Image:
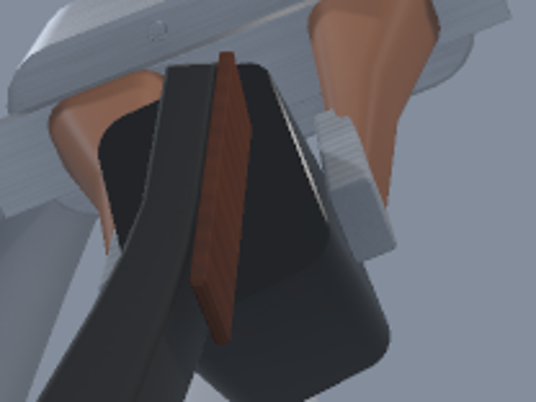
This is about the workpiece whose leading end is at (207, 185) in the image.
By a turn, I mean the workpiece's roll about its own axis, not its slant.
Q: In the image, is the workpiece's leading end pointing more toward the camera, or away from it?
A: toward

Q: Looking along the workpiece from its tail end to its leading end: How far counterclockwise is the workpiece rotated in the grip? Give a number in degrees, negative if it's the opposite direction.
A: -4.2

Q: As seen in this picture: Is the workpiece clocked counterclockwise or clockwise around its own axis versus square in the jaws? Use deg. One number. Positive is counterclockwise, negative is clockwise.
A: 4.2
